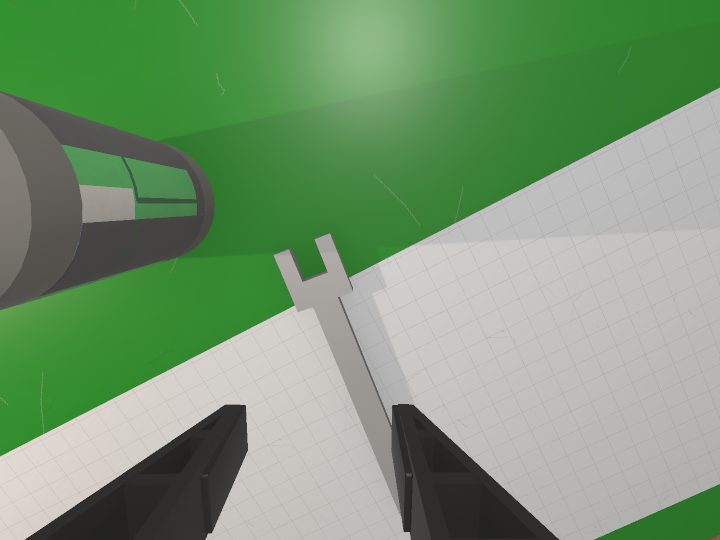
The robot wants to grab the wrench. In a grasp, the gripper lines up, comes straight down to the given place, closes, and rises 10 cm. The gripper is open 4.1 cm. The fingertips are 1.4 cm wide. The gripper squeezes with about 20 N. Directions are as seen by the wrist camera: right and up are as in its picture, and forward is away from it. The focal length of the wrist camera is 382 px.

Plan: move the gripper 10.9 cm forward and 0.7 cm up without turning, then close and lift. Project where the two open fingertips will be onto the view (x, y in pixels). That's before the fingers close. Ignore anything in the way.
(304, 336) and (376, 336)

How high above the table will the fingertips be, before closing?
1.1 cm

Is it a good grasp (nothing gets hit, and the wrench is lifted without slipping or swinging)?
No
